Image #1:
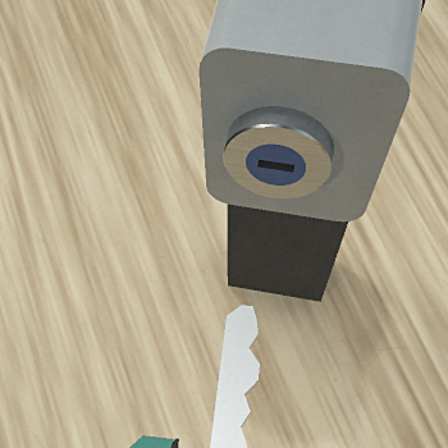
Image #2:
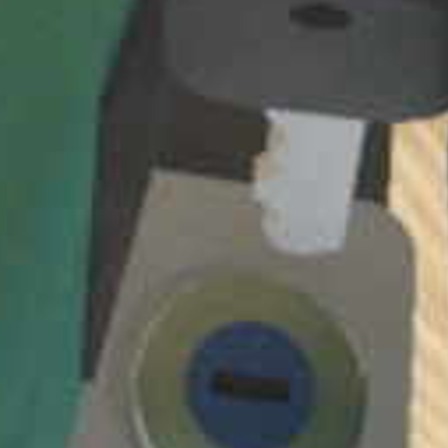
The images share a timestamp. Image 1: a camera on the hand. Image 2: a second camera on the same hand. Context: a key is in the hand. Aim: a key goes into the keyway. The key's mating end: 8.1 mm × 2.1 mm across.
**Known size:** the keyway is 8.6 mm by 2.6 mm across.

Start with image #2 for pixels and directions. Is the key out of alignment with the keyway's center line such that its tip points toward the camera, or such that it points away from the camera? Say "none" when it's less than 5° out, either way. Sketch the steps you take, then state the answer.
Tip at x=295, y=241
30 mm back along its center line: x=309, y=112
If it were straight, that would be at x=349, y=76
The difference has a component of 45.3 px toward the camera
At about 12.0 px/mm, that's 45.3 / 12.0 = 3.8 mm
Its back end leans asin(3.8 / 30) = 7° that way, so its tip points away from the camera
Answer: Away

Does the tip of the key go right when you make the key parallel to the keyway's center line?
No

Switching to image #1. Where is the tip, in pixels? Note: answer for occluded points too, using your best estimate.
x=246, y=308

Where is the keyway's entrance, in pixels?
x=275, y=165

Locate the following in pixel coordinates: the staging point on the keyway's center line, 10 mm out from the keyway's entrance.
x=267, y=202

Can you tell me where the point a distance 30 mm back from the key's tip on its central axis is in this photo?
x=232, y=441

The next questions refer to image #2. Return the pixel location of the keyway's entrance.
x=250, y=387

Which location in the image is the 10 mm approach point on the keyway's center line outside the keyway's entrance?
x=261, y=353

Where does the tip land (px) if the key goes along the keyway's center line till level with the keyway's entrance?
x=249, y=379

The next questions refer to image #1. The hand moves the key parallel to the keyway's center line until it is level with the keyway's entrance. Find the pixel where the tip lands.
x=276, y=168

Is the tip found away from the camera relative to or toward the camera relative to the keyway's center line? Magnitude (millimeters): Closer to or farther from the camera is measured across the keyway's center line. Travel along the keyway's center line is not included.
Away, 0.8 mm
